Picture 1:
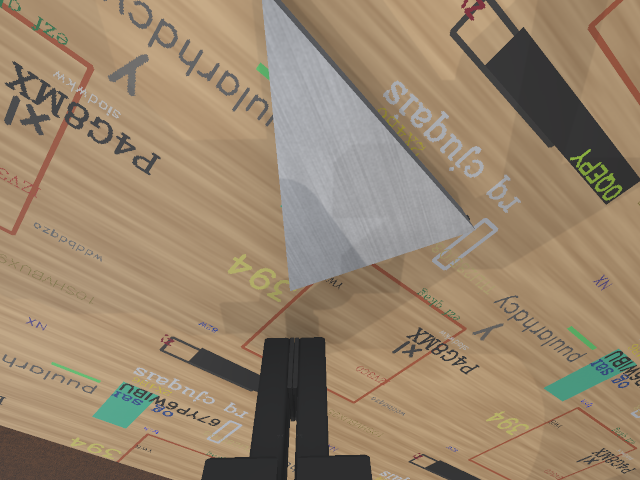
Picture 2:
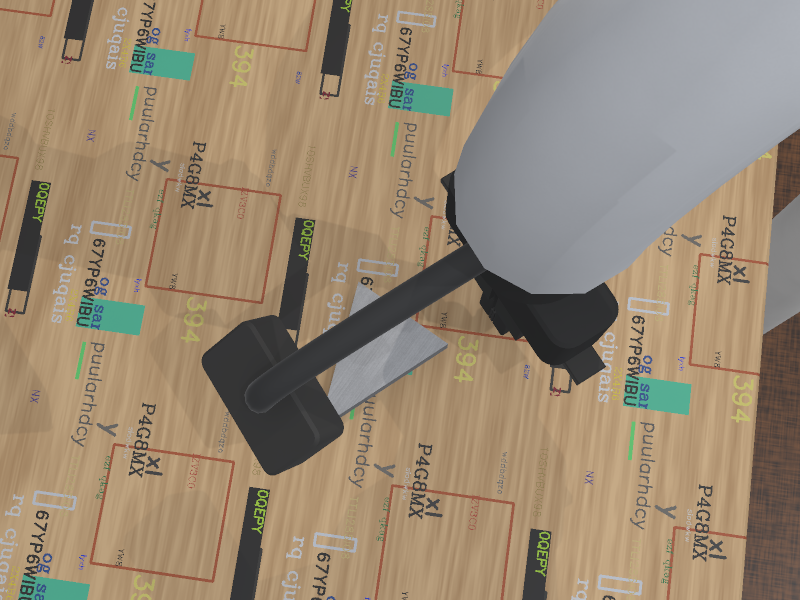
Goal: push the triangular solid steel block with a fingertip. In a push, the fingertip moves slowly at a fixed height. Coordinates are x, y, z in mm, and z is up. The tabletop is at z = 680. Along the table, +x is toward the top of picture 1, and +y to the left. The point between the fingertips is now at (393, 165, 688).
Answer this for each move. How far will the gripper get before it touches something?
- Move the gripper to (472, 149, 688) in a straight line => About 28 mm
